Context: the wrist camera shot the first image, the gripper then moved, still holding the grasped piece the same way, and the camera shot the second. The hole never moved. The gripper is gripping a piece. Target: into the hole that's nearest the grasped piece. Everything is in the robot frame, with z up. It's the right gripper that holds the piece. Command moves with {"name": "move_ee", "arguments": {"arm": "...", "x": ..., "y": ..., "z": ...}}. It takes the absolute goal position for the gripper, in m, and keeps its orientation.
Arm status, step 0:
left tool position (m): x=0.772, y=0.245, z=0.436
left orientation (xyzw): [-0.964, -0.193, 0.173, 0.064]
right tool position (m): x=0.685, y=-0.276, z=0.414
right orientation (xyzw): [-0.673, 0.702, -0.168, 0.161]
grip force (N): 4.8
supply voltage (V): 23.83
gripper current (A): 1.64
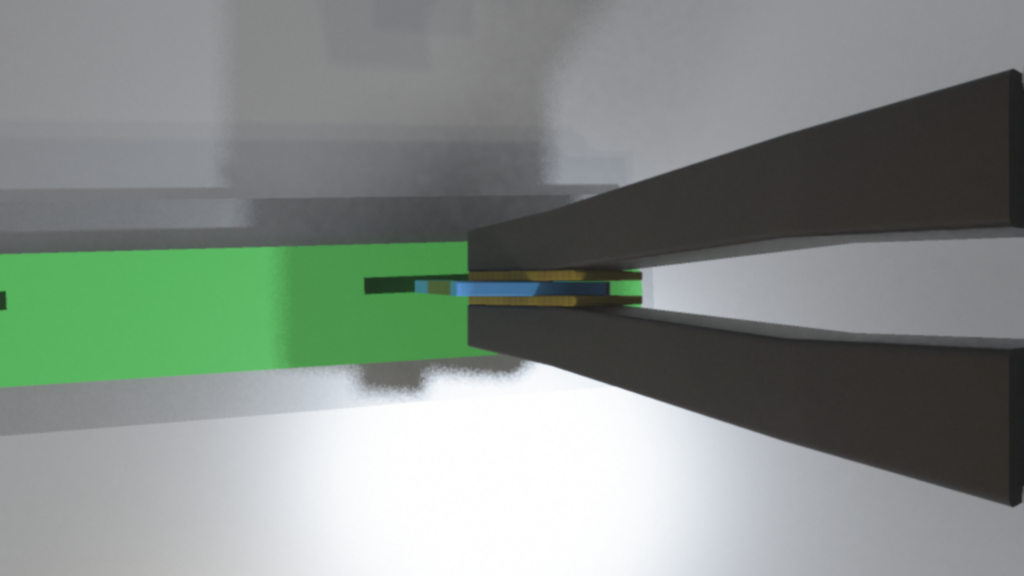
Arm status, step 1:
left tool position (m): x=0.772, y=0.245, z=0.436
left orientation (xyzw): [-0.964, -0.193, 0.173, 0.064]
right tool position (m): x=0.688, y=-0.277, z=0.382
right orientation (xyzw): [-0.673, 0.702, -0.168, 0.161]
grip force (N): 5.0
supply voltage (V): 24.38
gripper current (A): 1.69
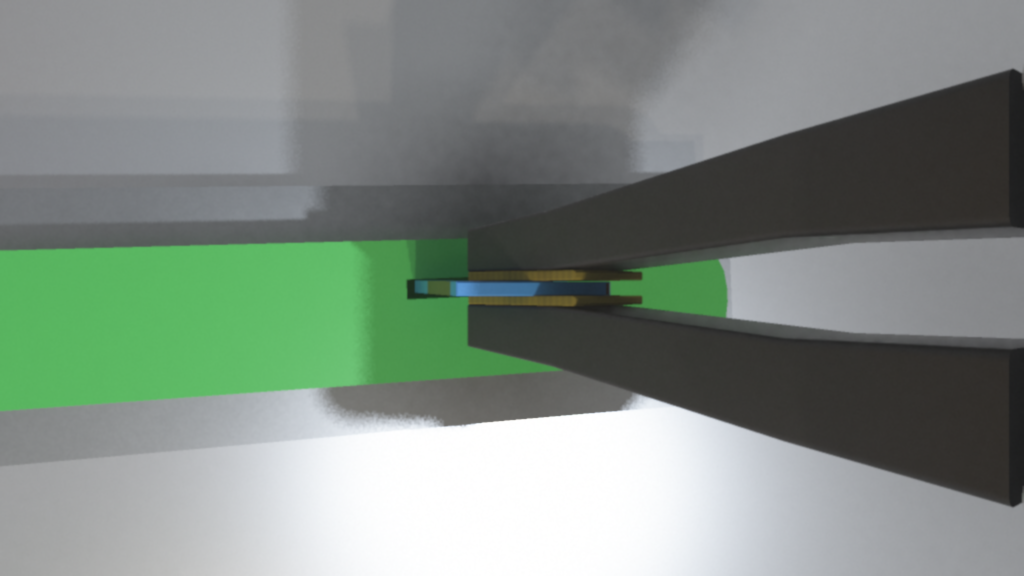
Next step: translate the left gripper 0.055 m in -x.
{"name": "move_ee", "arguments": {"arm": "left", "x": 0.717, "y": 0.245, "z": 0.436}}
